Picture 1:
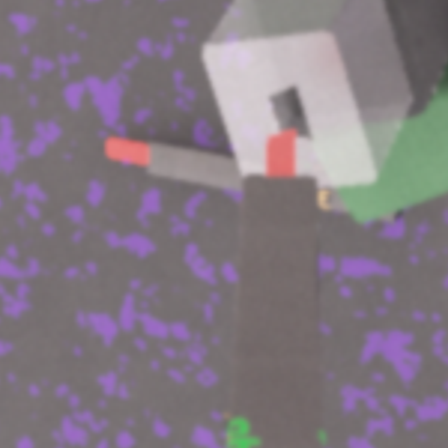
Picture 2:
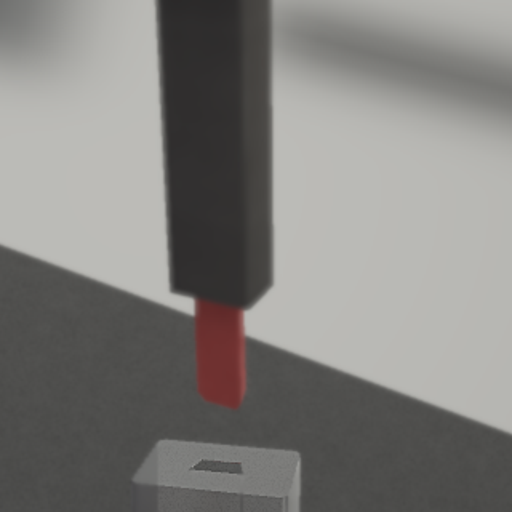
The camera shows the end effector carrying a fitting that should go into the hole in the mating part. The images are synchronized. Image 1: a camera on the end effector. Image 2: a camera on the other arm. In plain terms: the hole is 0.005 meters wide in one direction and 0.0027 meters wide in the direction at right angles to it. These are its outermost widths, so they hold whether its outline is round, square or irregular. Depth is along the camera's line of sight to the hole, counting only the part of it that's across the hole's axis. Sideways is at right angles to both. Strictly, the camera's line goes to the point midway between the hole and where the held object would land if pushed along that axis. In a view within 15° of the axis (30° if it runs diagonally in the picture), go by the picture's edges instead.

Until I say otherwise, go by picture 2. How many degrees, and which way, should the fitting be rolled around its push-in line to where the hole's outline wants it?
17° counterclockwise.

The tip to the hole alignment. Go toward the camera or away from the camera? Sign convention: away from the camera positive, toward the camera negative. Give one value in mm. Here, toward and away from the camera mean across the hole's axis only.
+1.6

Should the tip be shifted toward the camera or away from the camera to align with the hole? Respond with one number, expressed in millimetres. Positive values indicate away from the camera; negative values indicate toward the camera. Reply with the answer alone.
+1.6

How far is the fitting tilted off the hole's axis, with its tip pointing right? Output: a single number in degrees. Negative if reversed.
+2

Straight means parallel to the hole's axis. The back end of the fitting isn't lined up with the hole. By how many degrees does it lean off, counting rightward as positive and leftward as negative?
-2°

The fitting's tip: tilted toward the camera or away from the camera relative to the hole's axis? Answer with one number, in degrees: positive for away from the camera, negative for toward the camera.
+17
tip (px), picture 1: (280, 148)
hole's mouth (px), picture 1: (289, 114)
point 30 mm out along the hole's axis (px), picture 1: (164, 342)
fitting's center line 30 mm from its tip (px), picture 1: (276, 371)
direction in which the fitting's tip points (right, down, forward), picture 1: [0.07, -0.29, 0.95]
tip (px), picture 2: (224, 400)
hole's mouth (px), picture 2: (219, 466)
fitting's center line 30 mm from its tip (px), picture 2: (215, 77)
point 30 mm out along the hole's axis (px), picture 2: (222, 138)
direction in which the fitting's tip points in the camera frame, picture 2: [0.05, 0.92, 0.38]
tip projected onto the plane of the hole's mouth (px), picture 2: (223, 473)
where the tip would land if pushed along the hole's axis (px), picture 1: (304, 104)

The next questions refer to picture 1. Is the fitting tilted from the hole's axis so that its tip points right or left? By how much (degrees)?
left, 12°

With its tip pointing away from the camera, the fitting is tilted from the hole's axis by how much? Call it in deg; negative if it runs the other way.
+12

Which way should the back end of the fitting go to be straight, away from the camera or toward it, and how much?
Away from the camera, 12 degrees.

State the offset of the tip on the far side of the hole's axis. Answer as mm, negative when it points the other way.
-1.5

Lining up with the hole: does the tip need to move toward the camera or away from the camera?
away
